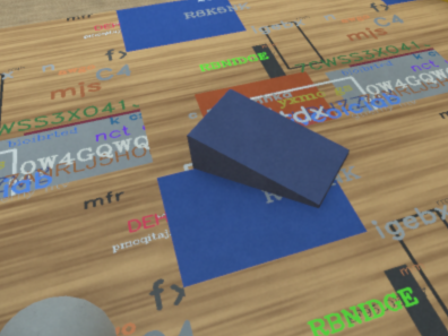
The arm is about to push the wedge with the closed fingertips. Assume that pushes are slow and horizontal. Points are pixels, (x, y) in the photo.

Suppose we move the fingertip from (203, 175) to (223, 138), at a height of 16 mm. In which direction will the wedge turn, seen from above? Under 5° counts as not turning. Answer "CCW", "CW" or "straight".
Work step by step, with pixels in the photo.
In the photo, it goes mostly up.
The center of mass is at (255, 145). Projected to the push's height, it's at (255, 135).
The push's line passes left of the center of mass.
Pushing up, left of the center of mass, turns it clockwise.
Answer: CW
